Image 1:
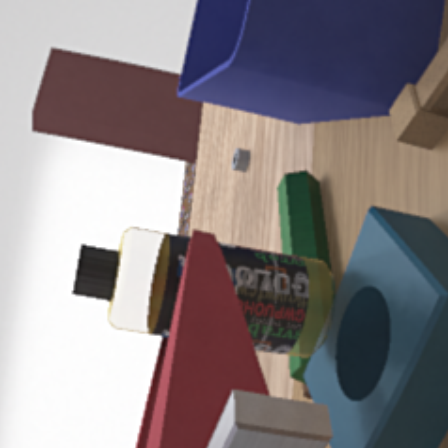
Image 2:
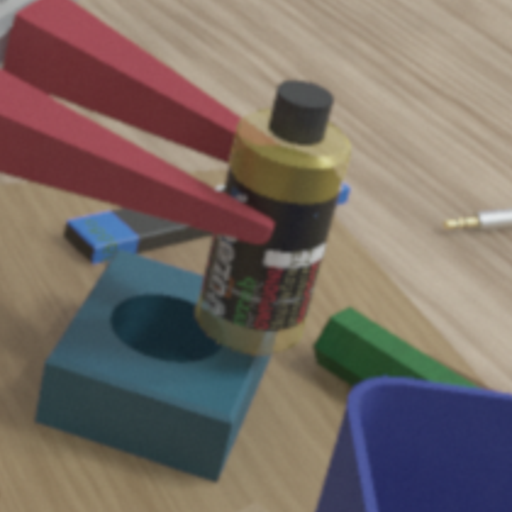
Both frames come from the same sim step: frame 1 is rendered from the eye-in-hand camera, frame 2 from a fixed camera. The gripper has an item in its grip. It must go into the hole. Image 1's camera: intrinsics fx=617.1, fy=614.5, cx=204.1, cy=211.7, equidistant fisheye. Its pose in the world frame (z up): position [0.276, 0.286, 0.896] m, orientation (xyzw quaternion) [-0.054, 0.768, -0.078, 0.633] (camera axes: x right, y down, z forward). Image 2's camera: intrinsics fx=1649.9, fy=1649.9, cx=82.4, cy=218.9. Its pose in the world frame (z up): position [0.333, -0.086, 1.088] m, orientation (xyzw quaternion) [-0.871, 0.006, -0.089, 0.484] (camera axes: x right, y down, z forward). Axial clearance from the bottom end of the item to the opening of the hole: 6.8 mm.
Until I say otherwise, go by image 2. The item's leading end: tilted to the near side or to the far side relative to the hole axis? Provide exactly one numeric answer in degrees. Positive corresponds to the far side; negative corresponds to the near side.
0
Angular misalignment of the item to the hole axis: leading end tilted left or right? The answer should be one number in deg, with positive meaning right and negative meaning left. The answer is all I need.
0
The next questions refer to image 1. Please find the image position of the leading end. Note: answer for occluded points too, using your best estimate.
(317, 309)
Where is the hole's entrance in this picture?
(361, 343)
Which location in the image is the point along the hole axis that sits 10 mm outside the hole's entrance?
(330, 339)
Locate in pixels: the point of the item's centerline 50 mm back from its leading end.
(165, 285)
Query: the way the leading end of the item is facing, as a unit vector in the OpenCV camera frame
[0.96, 0.19, 0.19]
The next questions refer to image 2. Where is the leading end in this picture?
(247, 326)
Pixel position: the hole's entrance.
(167, 327)
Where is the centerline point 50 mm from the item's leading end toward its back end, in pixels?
(283, 180)
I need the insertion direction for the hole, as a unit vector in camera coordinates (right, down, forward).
[-0.15, 0.84, 0.52]
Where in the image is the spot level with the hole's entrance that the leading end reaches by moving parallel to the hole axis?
(243, 344)
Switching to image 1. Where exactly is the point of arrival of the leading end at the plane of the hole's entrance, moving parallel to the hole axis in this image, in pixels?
(336, 312)
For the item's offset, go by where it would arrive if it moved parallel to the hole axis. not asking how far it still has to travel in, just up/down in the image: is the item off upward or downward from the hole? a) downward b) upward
b
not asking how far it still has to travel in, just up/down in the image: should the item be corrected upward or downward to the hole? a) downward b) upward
a
